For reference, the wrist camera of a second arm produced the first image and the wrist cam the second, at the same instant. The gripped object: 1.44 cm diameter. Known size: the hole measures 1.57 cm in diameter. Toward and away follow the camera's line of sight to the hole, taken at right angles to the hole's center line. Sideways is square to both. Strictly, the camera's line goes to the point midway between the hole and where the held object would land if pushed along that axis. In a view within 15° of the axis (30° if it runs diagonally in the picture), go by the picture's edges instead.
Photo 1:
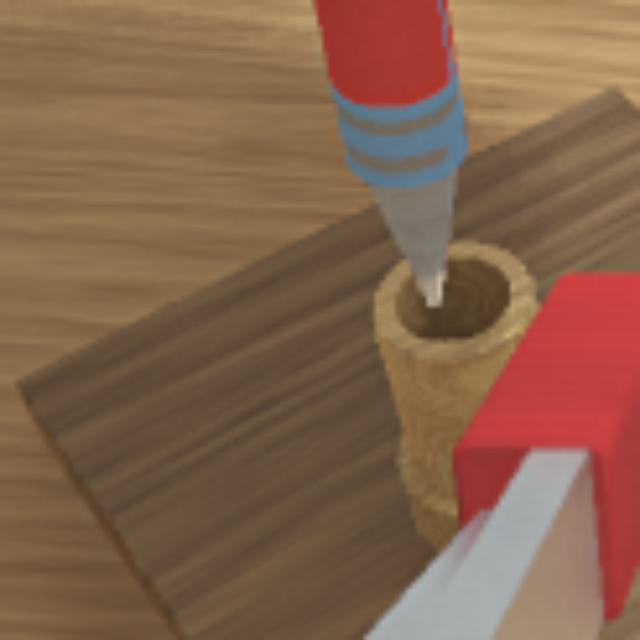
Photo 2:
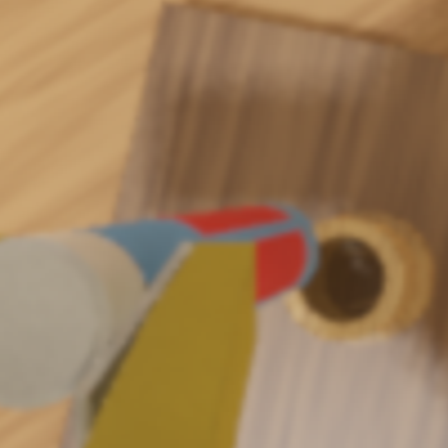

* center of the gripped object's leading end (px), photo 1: (434, 303)
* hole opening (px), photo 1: (452, 298)
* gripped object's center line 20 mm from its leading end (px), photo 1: (415, 192)
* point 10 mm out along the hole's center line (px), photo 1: (441, 249)
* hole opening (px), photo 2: (342, 279)
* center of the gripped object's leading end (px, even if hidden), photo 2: (300, 241)
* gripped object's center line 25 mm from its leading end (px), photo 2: (275, 248)
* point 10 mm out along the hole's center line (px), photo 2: (334, 280)
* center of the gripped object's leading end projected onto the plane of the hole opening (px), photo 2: (308, 242)
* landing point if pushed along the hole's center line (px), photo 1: (446, 349)

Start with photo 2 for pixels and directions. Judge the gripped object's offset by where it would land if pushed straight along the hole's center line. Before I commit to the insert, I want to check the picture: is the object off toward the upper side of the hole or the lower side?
It's off toward the upper side in the picture.

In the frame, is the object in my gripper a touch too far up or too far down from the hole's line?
up

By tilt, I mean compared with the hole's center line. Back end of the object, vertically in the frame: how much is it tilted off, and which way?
3.1°, down
